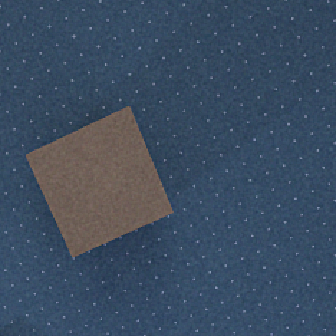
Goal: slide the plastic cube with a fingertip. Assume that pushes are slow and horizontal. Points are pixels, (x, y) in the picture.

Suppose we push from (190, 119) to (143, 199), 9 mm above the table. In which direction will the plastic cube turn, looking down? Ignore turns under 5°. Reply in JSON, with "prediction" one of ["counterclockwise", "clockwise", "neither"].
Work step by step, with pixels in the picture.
In the picture, it goes mostly down.
The center of mass is at (100, 185).
The push's line passes right of the center of mass.
Pushing down, right of the center of mass, turns it clockwise.
Answer: {"prediction": "clockwise"}
